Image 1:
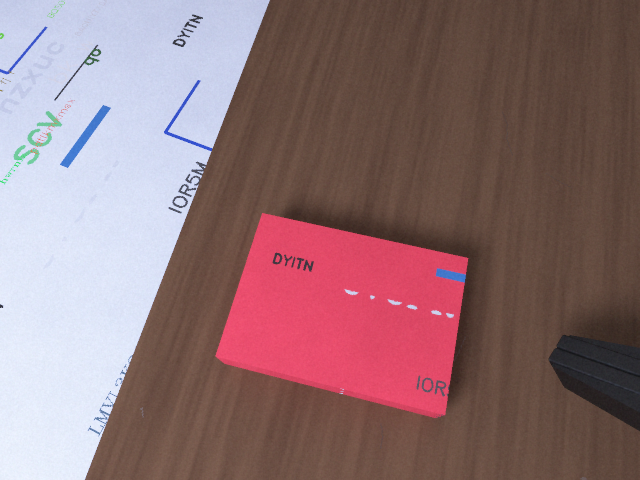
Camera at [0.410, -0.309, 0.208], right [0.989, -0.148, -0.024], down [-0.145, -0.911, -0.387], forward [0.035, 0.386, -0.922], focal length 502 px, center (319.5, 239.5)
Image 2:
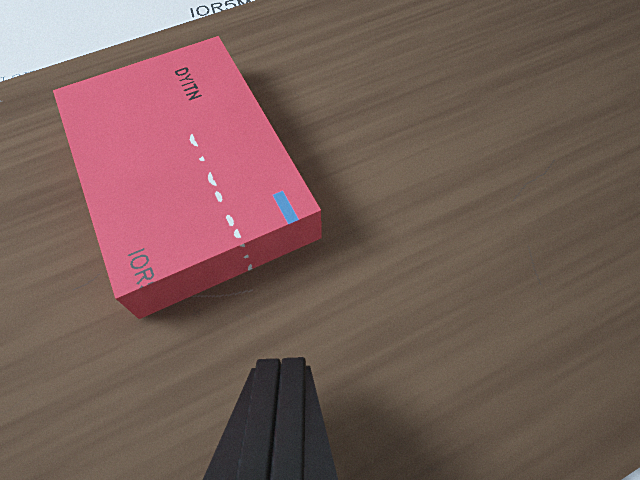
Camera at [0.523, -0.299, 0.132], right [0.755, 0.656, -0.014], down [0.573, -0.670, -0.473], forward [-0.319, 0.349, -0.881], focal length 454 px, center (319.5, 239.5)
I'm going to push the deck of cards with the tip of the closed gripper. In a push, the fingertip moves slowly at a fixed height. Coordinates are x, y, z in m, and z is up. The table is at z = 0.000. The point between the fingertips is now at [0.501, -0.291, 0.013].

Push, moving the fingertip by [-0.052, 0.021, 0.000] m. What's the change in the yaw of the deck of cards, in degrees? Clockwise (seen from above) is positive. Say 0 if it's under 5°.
0

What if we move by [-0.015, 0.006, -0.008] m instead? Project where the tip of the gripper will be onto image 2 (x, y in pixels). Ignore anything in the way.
[260, 339]

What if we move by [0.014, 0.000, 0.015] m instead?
[324, 419]
